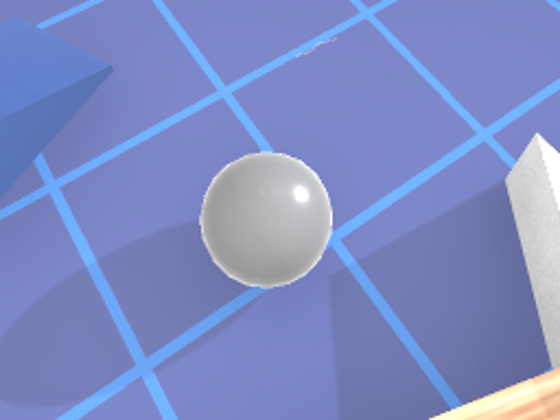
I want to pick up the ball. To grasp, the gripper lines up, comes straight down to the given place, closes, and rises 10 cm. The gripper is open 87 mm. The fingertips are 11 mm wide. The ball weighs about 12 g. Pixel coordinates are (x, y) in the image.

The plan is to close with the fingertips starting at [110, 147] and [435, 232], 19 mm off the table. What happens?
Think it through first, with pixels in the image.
Way in: clear.
The fingers overlap it by 14 mm from their tips.
Width at the pads: 31 mm
Once gripped, the pads press on it about 15° from head-on.
Weight: about 12 g
Center of mass: [266, 218], 6 mm horizontally from the middle of where it's gripped
The pads can hold that.
Answer: It's held firmly, and lifts cleanly.
